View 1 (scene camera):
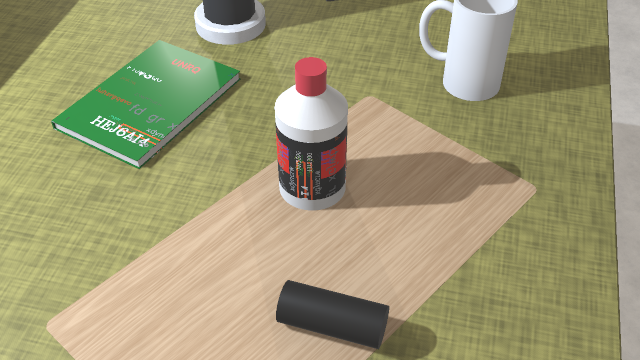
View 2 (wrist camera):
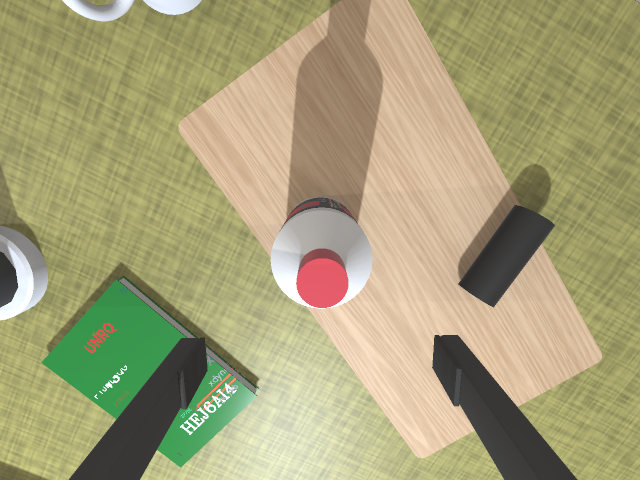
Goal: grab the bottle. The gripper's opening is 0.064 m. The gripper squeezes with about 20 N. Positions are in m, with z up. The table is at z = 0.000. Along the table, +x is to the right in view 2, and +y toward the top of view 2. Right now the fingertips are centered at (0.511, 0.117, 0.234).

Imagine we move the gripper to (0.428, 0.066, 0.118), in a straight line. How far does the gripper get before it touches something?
All the way

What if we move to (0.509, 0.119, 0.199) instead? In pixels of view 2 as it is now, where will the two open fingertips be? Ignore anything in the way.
(230, 298) and (398, 297)

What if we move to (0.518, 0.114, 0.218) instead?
(243, 334) and (436, 332)
